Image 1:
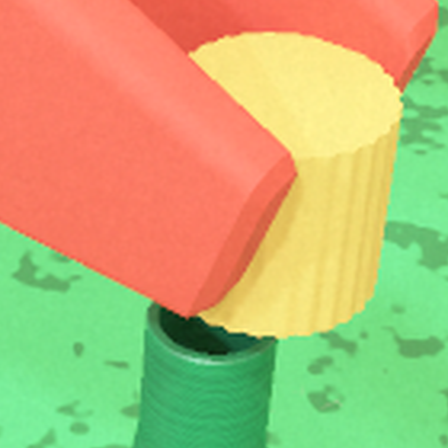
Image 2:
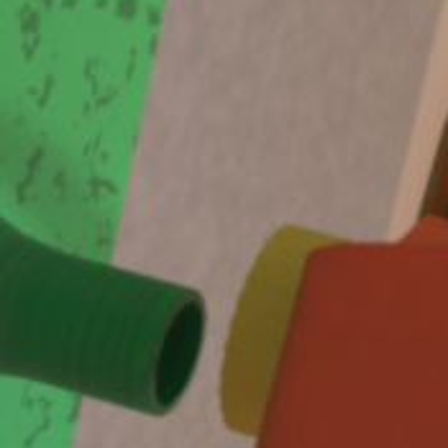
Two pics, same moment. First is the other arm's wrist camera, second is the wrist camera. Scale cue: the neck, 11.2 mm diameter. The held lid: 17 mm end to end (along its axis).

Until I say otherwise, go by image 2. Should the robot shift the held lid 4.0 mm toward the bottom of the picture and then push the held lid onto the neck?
Yes. It's already straight, so go ahead.
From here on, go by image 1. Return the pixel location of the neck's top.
(212, 319)
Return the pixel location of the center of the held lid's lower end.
(266, 267)
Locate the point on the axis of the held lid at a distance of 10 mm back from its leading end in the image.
(277, 166)
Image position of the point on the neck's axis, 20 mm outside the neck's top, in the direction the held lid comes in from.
(230, 119)
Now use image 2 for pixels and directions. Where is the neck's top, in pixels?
(179, 353)
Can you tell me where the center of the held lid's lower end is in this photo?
(263, 328)
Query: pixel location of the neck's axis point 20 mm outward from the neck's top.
(406, 418)
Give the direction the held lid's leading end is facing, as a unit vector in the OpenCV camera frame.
[-0.96, -0.27, 0.12]
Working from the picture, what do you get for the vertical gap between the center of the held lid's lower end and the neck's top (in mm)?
6.3
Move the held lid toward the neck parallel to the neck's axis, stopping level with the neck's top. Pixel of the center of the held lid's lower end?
(193, 308)
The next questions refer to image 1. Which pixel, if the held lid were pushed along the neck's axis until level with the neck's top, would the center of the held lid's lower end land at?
(259, 327)
